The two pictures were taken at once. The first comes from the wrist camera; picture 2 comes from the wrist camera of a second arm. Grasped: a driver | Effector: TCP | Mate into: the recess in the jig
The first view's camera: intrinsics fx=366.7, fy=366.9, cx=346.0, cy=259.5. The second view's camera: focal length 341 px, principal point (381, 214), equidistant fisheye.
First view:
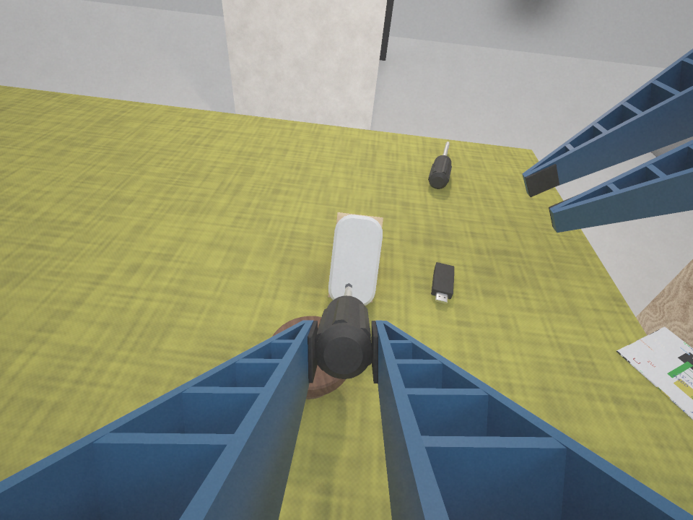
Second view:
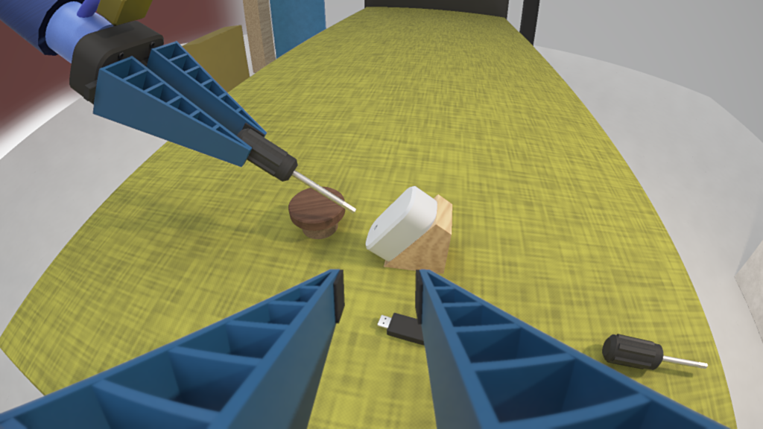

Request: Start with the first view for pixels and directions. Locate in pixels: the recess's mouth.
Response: (348, 287)

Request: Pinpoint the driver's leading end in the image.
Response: (348, 289)

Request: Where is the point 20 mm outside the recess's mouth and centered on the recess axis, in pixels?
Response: (348, 294)

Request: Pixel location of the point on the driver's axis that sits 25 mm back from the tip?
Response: (347, 300)

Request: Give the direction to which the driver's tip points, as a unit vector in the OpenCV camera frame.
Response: [0.02, -0.13, 0.99]

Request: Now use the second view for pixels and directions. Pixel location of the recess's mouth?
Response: (375, 227)

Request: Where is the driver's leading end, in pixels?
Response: (354, 211)

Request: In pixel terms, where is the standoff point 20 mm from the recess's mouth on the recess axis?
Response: (352, 213)

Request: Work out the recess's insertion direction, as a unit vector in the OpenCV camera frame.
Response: [0.81, 0.52, 0.27]

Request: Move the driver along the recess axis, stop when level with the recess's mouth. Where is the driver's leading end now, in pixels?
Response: (377, 225)

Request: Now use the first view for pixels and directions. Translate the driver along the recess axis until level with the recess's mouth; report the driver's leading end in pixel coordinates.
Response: (349, 282)

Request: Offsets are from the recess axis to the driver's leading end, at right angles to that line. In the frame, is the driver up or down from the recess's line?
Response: It's up from the line in the frame.

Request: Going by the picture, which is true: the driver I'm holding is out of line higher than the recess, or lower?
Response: higher

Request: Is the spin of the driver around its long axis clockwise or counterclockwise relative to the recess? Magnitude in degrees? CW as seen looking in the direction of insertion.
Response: Can't tell exactly from this view: somewhere between 2 degrees counterclockwise and 37 degrees counterclockwise. A closer look or another angle would help.

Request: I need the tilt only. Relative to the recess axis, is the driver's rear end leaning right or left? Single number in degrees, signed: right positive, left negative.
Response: 0
